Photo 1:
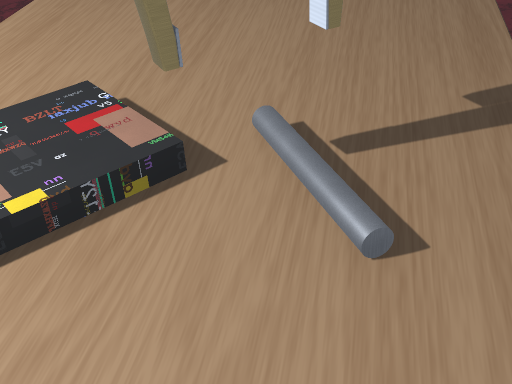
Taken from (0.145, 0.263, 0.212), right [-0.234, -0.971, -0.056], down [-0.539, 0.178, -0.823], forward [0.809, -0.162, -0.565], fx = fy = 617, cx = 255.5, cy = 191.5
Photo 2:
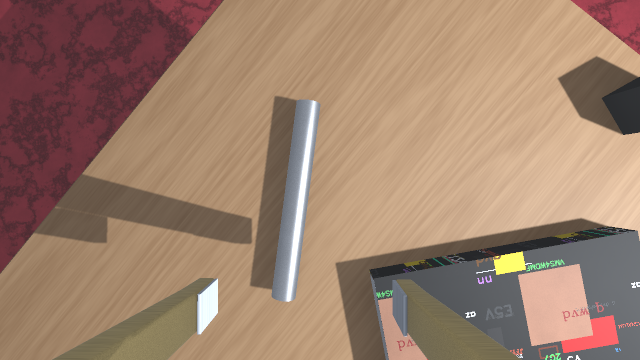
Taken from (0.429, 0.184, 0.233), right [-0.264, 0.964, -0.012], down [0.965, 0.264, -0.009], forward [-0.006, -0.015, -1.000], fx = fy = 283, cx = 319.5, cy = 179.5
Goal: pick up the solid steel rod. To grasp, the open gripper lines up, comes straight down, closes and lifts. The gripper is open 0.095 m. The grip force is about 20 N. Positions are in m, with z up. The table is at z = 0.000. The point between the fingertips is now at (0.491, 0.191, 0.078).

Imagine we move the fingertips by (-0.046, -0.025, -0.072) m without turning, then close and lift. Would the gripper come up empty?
No

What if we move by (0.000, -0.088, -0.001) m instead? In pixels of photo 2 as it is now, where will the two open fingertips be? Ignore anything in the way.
(66, 252) and (236, 253)

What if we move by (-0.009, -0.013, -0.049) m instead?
(229, 251) and (362, 252)
